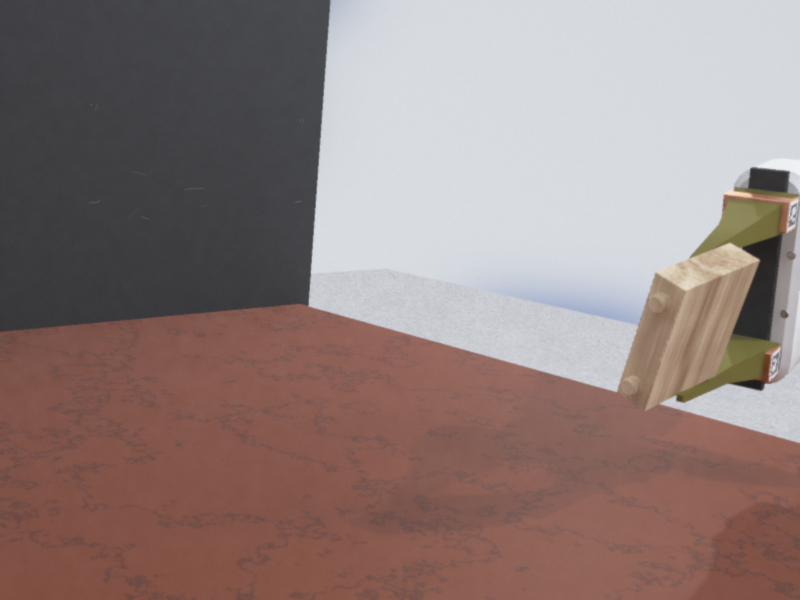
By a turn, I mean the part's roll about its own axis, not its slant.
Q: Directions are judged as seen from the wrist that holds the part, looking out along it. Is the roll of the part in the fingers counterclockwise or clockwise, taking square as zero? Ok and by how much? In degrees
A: Counterclockwise, 17.3°

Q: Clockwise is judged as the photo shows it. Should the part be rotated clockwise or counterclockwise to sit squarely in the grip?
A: Counterclockwise
